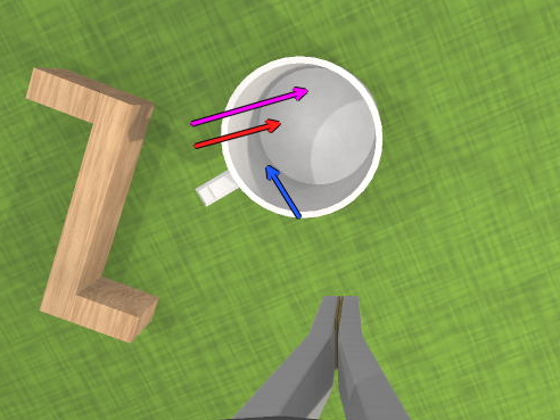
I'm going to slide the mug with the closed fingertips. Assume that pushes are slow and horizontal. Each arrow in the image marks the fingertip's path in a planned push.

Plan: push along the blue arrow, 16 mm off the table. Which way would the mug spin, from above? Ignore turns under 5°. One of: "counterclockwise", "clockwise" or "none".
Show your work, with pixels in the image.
The push goes from (298, 216) to (268, 167).
In the image, it goes mostly up.
The center of mass is at (304, 135).
The push's line passes left of the center of mass.
Pushing up, left of the center of mass, turns it clockwise.
Answer: clockwise
